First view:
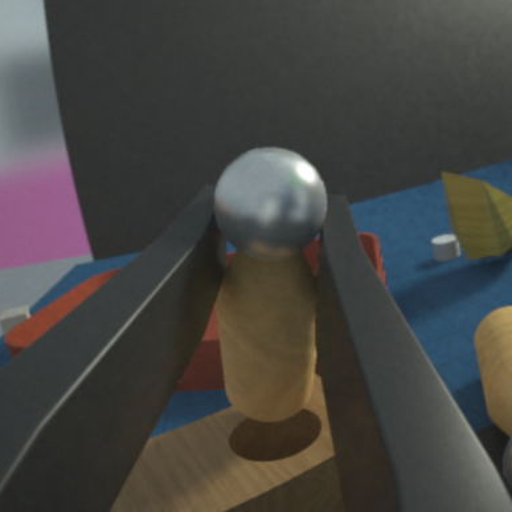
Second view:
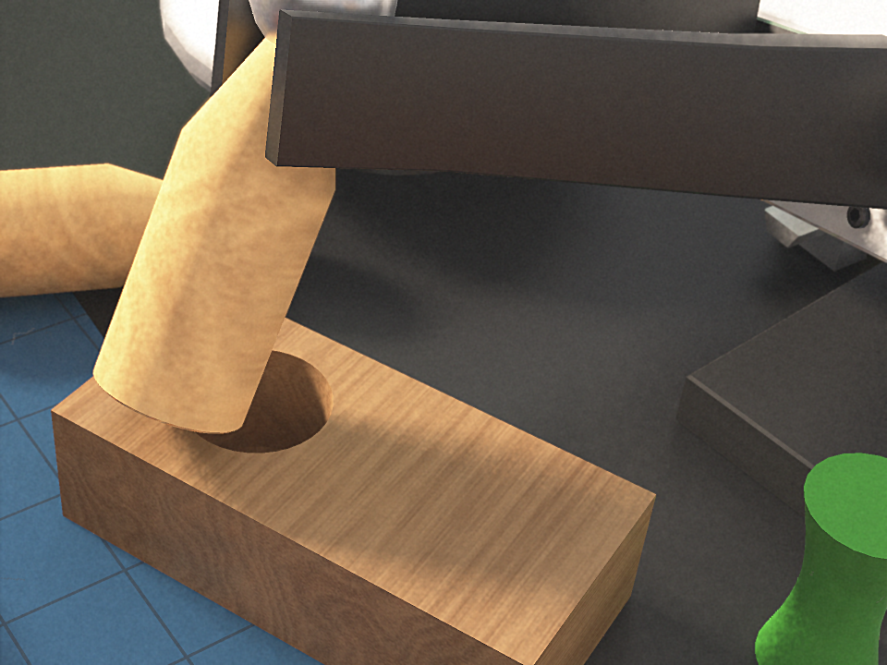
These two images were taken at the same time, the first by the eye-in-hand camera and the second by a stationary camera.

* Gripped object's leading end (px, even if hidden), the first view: (268, 385)
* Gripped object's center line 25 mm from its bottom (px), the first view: (268, 338)
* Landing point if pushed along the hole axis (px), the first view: (273, 403)
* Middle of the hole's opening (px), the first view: (274, 432)

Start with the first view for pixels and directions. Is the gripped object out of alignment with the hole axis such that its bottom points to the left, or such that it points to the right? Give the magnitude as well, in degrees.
8° left
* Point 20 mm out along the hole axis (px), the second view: (257, 309)
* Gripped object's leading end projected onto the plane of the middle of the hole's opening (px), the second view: (169, 427)

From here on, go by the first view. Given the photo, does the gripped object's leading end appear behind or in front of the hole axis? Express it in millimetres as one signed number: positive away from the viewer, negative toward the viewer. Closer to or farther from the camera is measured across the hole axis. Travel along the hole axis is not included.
15.9
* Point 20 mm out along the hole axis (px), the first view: (257, 374)

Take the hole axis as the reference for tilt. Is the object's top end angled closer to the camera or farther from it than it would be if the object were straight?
It's angled closer to the camera.
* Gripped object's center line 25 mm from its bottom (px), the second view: (221, 260)
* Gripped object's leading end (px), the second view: (168, 398)
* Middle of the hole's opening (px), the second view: (257, 399)

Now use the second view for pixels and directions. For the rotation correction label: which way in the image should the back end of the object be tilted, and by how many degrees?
Left, 21°

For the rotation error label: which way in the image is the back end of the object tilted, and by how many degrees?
Right, 21°
